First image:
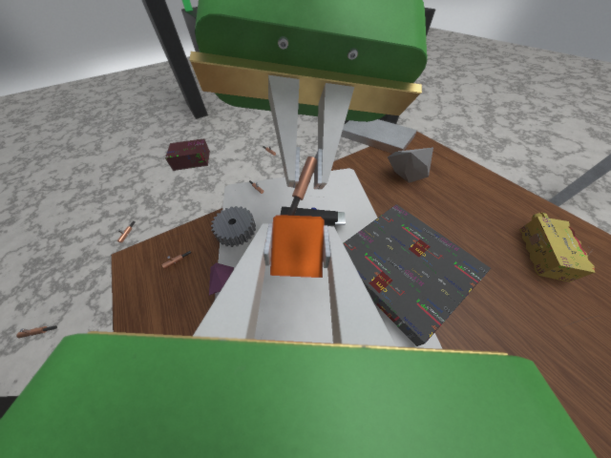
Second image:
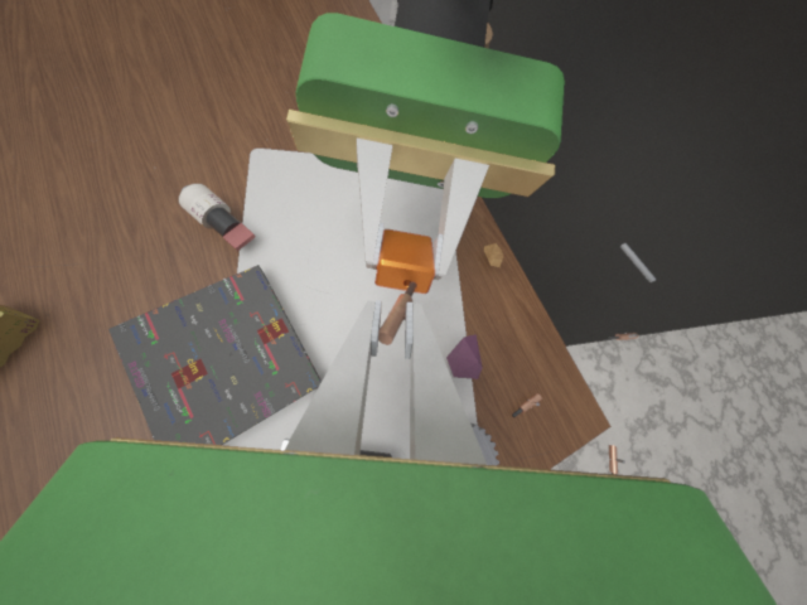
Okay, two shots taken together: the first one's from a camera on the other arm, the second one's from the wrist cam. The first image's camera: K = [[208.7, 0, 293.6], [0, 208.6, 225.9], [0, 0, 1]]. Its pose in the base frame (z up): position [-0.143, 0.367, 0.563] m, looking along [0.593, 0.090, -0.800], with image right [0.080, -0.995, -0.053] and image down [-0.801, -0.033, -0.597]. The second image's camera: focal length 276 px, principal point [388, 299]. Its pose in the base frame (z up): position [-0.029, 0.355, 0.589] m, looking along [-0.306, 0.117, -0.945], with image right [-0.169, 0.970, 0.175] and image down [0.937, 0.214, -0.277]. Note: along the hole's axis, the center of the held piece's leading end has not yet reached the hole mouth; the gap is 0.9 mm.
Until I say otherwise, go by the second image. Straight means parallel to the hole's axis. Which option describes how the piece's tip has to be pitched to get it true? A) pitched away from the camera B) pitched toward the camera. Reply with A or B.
B
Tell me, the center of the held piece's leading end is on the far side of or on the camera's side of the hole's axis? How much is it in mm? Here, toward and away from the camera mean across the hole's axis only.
far side, 0.2 mm
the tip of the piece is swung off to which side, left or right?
right
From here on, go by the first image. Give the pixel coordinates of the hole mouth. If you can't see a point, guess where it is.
[295, 217]
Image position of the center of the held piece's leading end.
[290, 215]
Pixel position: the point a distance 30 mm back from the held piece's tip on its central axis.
[310, 165]
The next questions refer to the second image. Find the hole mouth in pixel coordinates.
[407, 283]
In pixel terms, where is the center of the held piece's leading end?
[413, 284]
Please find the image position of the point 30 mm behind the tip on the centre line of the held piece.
[388, 331]
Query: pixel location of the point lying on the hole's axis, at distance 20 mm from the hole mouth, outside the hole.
[407, 315]
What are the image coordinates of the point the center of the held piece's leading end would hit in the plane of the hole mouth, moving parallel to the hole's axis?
[413, 283]
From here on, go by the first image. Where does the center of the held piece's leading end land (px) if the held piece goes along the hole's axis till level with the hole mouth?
[290, 217]
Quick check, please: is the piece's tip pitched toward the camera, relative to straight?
Yes
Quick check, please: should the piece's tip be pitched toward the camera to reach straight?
No
